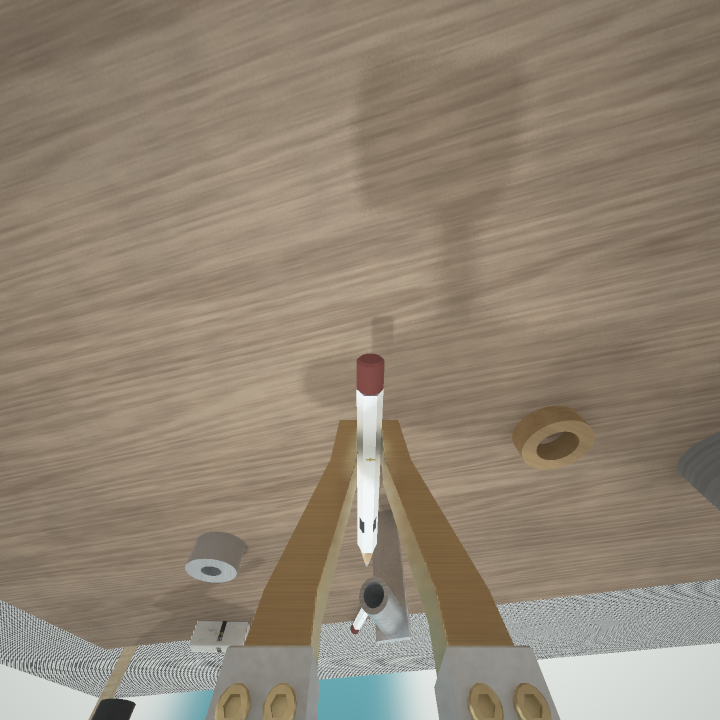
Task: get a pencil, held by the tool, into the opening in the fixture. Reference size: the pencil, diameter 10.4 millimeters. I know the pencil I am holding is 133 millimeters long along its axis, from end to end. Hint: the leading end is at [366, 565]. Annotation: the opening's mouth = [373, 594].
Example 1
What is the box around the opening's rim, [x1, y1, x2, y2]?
[363, 582, 384, 608]
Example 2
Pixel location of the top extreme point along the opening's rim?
[373, 582]
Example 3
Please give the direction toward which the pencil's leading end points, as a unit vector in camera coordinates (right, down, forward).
[0.00, 0.89, 0.46]
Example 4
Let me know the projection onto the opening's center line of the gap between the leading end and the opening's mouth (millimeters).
2 mm
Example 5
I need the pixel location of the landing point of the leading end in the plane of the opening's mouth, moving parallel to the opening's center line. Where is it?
[367, 567]
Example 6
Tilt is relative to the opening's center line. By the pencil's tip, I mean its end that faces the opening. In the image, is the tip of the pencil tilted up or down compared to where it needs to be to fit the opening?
down
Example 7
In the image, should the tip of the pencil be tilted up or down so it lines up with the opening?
up
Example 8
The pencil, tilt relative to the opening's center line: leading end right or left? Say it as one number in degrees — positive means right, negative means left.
-20
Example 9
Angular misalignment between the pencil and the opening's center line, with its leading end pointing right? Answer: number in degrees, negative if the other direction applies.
-20
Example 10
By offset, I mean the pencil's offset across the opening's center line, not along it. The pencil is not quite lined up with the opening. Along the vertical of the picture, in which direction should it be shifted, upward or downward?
Downward
